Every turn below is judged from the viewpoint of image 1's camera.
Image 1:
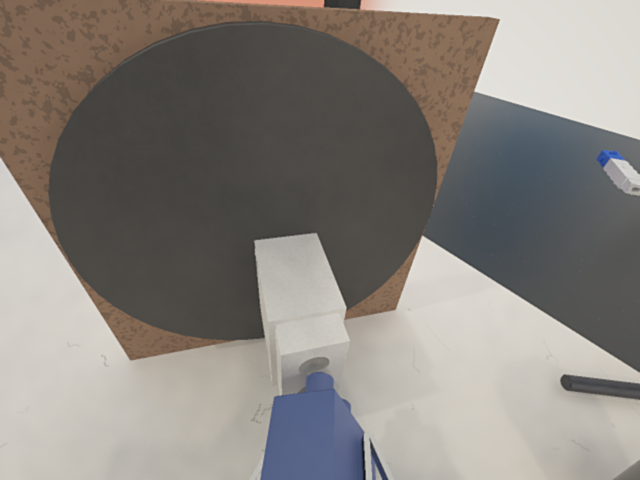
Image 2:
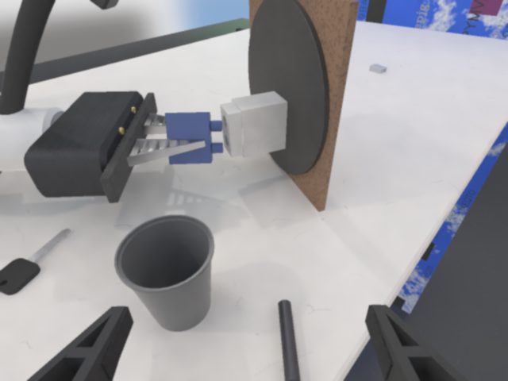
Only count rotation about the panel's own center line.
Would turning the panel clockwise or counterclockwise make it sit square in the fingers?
Clockwise

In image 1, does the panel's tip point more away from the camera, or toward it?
Away

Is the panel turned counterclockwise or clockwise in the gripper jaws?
Counterclockwise
